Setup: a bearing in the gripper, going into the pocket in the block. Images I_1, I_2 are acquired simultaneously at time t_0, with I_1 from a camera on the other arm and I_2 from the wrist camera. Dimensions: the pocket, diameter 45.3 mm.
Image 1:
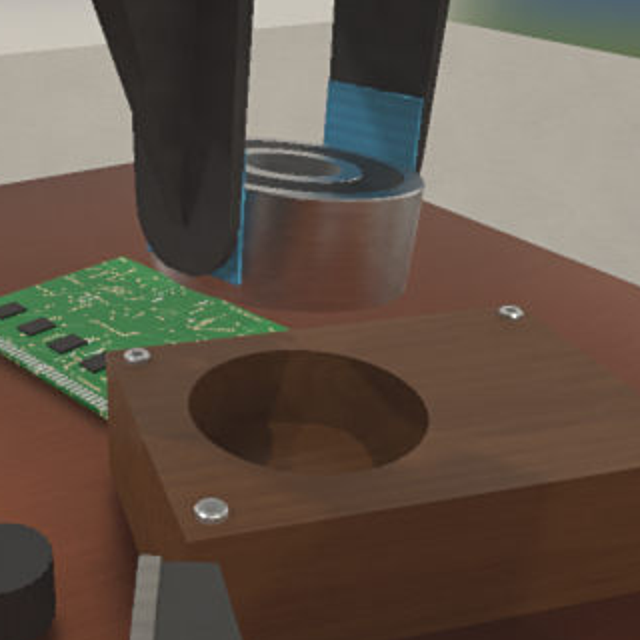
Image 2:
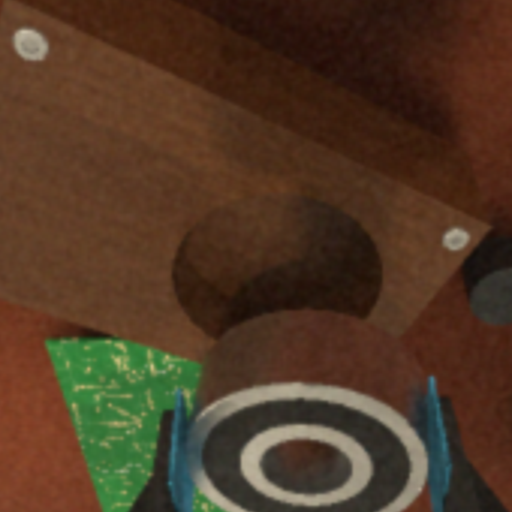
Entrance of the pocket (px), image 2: (278, 282)
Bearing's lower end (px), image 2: (312, 393)
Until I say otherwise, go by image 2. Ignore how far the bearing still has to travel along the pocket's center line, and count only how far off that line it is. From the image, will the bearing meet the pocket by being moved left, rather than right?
Yes
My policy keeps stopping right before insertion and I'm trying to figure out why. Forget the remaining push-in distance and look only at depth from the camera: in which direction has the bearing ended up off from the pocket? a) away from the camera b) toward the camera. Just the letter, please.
a
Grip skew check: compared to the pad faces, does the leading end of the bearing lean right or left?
Right
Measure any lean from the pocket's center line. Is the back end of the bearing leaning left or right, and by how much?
Left, 6.3°
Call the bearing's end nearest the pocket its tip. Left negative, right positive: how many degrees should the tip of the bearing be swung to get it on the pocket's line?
-6.3°
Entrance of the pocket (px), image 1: (307, 405)
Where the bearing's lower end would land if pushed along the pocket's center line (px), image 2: (307, 296)
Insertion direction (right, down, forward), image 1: [-0.01, 0.89, 0.46]
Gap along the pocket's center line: 0.0290 m
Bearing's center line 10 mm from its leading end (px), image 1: (284, 210)
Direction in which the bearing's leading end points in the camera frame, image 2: [0.04, -0.73, 0.69]
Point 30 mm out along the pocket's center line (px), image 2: (280, 383)
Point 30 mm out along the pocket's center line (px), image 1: (319, 258)
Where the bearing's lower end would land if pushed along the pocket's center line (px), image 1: (268, 408)
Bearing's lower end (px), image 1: (277, 265)
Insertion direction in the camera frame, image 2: [-0.07, -0.73, 0.68]
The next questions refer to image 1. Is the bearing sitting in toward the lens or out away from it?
in
